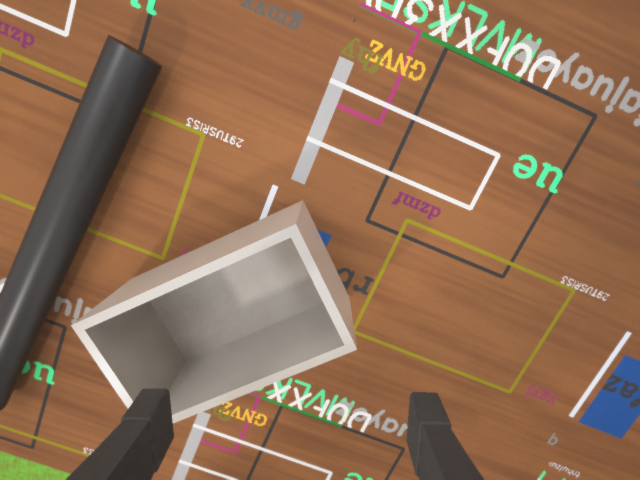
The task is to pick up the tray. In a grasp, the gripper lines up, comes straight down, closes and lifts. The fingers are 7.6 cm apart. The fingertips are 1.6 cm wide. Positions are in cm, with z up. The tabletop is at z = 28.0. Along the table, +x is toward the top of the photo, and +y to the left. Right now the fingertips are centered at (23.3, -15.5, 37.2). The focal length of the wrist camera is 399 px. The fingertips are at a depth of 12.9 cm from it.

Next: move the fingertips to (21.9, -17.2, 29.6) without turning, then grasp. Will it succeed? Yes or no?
No

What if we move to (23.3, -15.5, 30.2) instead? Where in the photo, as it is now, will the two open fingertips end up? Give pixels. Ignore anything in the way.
(224, 316) and (379, 318)

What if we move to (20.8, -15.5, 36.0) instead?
(190, 449) and (397, 452)

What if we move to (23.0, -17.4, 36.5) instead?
(236, 408) and (459, 412)

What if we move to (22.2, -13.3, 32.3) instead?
(166, 359) and (335, 361)
